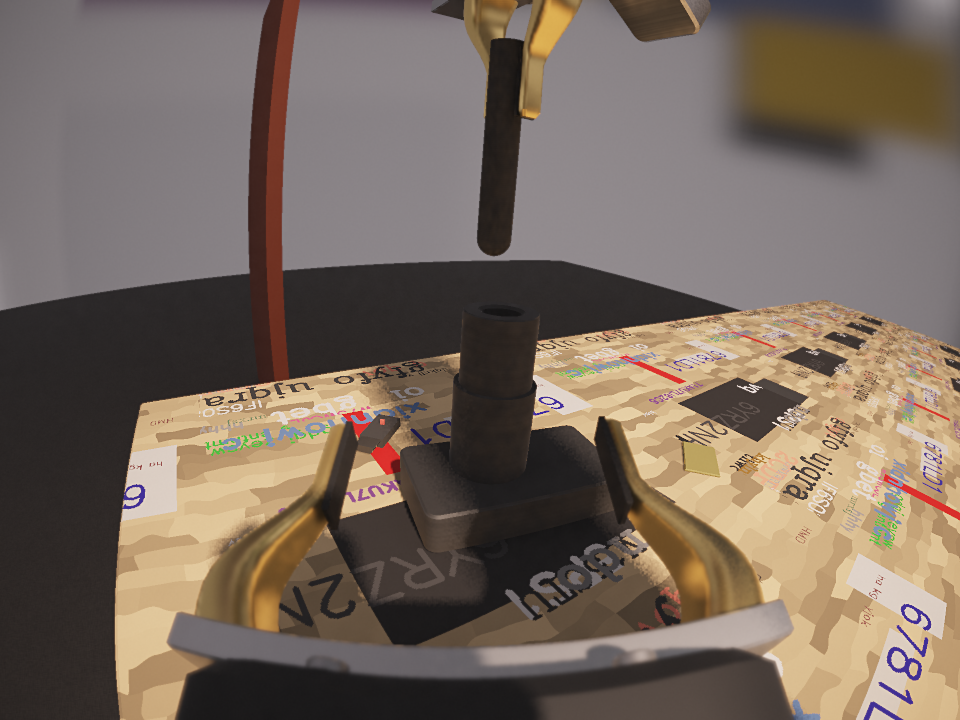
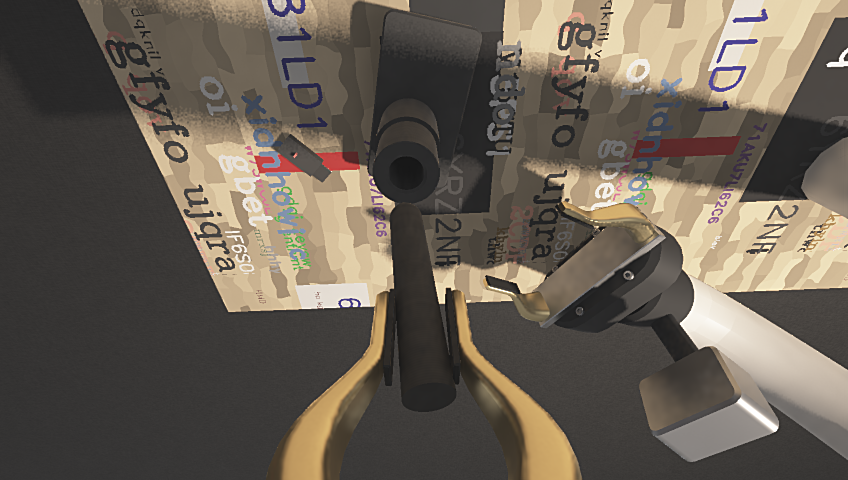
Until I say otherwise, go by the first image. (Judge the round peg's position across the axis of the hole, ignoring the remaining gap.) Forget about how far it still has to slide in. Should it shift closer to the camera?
No
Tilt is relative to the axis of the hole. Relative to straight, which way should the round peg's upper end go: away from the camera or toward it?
Its upper end should go away from the camera.
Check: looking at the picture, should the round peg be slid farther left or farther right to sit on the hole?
Farther right
